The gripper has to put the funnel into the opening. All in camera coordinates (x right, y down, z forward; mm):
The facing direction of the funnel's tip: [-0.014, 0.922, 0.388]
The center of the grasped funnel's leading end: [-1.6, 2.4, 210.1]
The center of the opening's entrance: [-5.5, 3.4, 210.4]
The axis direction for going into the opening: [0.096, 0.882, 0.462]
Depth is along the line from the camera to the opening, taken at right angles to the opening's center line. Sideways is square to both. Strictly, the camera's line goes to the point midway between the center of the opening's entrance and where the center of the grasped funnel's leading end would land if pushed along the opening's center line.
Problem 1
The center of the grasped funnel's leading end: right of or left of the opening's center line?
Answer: Right
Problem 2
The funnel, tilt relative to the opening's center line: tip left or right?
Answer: Left
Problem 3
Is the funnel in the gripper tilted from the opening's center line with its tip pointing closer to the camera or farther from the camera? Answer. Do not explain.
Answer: Closer
